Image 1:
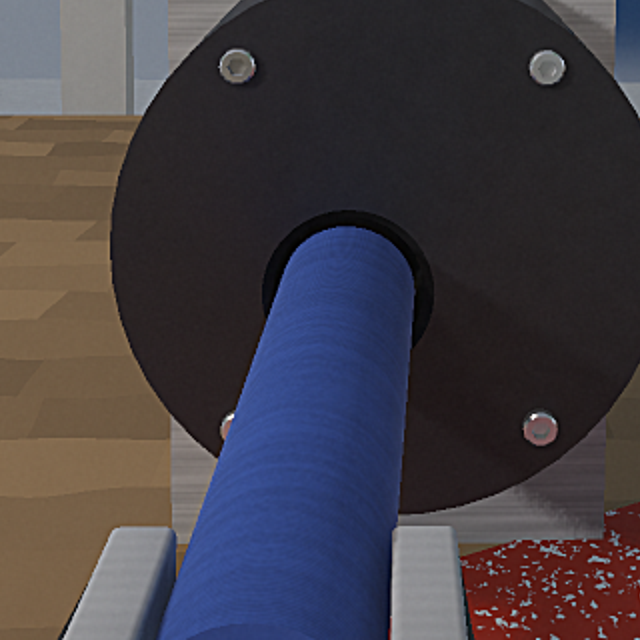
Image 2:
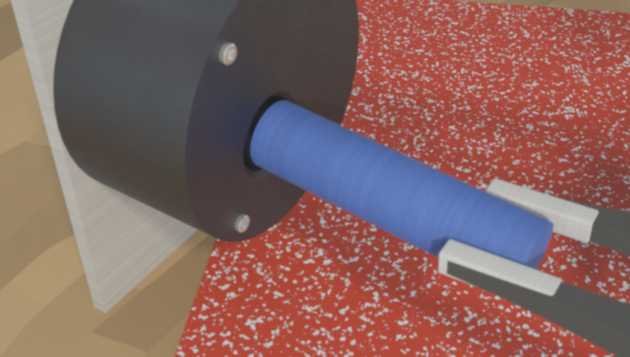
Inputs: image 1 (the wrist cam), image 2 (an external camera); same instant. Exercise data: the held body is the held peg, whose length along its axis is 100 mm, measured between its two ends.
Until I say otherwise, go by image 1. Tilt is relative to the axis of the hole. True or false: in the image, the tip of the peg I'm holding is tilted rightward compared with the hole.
True
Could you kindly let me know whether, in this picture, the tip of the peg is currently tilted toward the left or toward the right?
The tip is tilted toward the right.
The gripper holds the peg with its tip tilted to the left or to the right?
The tip is tilted to the right.
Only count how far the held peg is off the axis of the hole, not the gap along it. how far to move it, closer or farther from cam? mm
farther, 1.1 mm
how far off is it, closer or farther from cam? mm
closer, 1.1 mm
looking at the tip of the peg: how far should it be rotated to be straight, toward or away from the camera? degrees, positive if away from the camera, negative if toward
+2.6°
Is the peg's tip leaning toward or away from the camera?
It's leaning toward the camera.
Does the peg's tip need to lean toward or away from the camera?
It needs to lean away from the camera.
